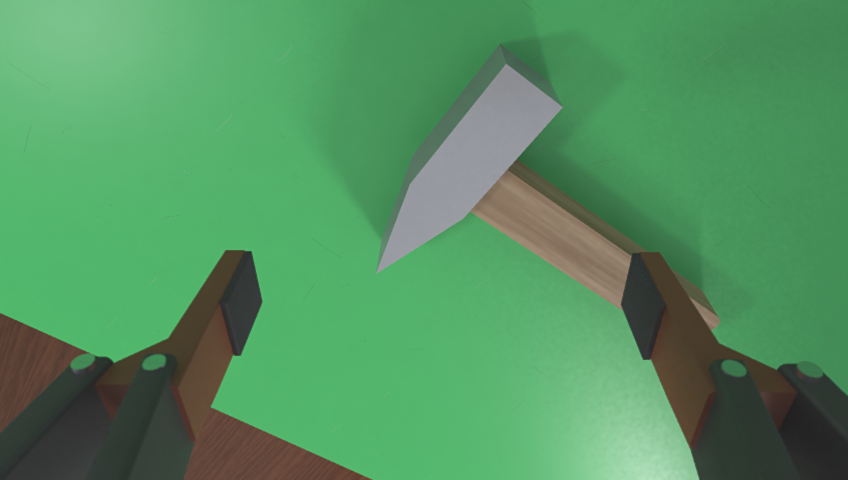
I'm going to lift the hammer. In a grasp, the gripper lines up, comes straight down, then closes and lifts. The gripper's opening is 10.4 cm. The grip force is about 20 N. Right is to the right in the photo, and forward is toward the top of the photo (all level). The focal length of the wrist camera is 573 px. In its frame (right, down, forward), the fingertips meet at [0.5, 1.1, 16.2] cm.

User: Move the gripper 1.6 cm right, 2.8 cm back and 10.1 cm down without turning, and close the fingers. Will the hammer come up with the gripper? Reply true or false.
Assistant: false
